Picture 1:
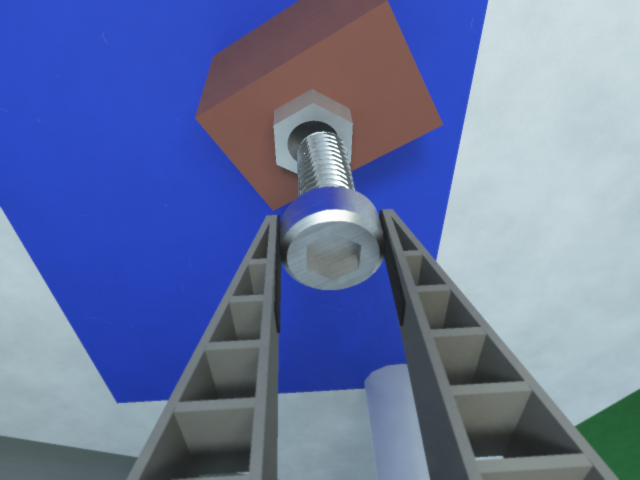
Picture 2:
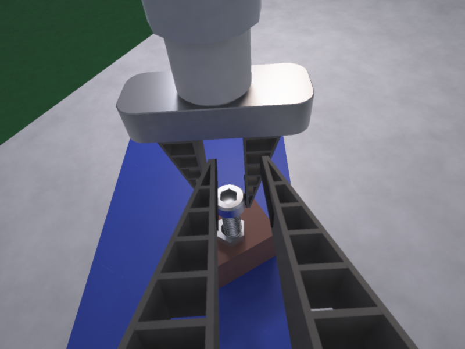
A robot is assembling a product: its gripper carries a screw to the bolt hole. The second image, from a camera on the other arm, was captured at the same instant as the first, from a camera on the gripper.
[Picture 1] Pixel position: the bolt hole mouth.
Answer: (313, 144)
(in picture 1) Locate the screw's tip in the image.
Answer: (322, 153)
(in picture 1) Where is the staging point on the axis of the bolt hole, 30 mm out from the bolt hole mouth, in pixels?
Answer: (317, 190)
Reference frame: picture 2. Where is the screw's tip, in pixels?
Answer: (233, 229)
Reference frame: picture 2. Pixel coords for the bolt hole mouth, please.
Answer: (230, 228)
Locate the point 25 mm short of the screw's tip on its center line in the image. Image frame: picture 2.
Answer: (231, 217)
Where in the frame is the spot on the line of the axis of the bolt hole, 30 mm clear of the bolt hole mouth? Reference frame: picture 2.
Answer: (228, 214)
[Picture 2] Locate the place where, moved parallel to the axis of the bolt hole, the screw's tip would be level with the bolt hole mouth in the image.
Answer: (233, 230)
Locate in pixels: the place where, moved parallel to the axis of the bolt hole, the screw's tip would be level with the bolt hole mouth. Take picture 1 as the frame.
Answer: (321, 150)
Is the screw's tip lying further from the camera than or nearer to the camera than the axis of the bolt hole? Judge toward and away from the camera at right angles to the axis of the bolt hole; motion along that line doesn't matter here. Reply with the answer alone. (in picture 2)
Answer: nearer
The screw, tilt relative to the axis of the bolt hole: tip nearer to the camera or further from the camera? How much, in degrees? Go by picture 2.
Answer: 2.5° nearer
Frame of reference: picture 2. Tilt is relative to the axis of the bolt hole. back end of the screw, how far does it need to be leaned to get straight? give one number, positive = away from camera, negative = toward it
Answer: -2.5°
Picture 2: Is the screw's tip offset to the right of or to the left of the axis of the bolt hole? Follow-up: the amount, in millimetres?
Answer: 2.8 mm right
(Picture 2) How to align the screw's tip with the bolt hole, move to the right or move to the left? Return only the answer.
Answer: left
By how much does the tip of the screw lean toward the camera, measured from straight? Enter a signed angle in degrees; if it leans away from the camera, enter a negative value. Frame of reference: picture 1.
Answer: -2.5°
